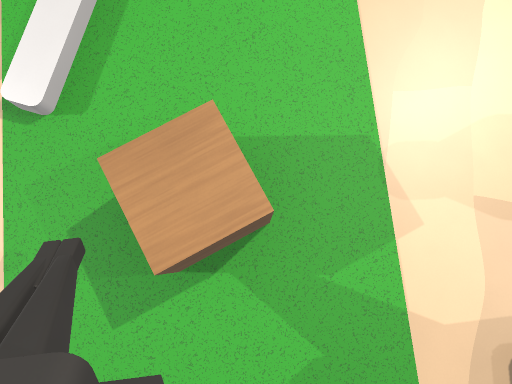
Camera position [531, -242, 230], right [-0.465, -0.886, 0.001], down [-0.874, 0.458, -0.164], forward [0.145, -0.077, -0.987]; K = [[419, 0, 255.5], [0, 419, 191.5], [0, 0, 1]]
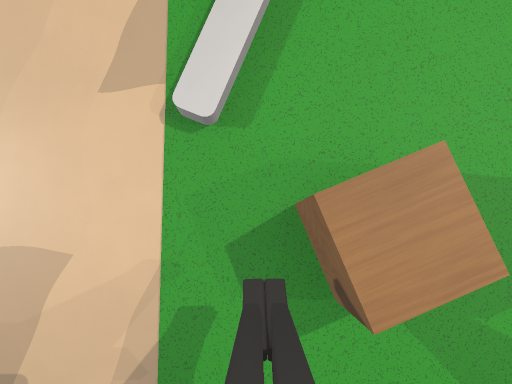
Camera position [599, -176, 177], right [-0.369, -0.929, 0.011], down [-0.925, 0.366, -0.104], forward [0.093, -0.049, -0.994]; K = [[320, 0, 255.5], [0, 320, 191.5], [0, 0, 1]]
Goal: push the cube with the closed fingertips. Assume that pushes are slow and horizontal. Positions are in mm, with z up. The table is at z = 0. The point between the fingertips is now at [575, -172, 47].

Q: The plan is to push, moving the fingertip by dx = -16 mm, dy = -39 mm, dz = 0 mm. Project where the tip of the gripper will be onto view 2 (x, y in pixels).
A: [370, 286]

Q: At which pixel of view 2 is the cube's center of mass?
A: [381, 232]

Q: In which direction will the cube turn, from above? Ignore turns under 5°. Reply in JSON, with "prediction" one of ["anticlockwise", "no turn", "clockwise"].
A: {"prediction": "anticlockwise"}
